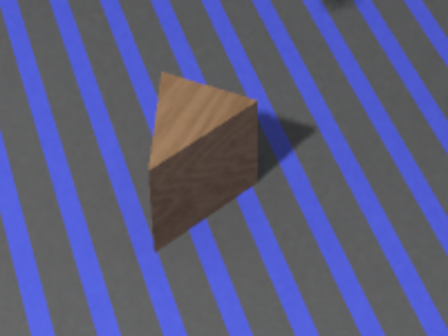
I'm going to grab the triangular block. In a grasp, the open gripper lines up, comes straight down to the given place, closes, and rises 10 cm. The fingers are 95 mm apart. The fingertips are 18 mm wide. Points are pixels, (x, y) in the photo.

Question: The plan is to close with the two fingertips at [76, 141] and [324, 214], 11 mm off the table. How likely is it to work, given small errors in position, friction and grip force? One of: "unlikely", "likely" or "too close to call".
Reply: likely
